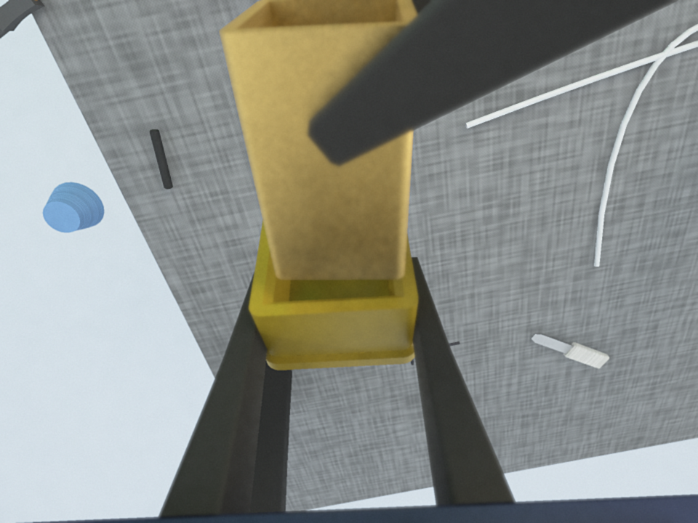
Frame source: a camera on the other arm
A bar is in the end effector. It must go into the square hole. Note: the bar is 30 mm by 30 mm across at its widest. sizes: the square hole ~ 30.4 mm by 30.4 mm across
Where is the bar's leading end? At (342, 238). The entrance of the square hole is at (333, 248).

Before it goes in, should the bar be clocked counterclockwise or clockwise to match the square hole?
counterclockwise
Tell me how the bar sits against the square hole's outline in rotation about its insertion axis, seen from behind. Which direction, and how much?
Clockwise, 4 degrees
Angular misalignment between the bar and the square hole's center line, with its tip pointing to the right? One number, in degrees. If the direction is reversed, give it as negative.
-1
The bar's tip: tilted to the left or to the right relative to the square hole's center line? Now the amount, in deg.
1° left
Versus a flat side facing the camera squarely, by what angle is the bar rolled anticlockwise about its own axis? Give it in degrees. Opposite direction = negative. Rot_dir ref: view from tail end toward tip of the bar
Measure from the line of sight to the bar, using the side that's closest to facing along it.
-6
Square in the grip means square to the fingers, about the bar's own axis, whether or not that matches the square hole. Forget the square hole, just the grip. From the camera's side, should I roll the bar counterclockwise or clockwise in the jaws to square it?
counterclockwise
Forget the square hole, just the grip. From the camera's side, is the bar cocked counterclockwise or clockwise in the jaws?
clockwise
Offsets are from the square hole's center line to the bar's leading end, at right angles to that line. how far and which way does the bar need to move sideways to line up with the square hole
3 mm left
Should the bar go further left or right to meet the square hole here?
left
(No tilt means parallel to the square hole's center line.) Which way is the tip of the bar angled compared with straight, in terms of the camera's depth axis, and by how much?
Toward the camera, 9°
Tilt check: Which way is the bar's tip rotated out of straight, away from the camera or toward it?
The tip is rotated 9° toward the camera.
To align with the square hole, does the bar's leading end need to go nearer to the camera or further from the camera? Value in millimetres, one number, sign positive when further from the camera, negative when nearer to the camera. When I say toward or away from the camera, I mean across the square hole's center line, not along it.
2
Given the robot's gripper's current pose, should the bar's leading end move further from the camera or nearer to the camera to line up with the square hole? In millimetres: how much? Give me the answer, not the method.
2 mm further
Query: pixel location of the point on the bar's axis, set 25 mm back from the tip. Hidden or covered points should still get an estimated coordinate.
(336, 147)
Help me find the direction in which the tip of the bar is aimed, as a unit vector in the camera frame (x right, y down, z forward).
[0.05, 0.75, 0.66]
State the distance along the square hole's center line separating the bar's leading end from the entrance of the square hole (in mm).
5
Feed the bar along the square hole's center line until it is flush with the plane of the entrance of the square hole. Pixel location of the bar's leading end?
(344, 251)
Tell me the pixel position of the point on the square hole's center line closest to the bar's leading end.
(331, 235)
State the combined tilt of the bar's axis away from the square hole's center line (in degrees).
9
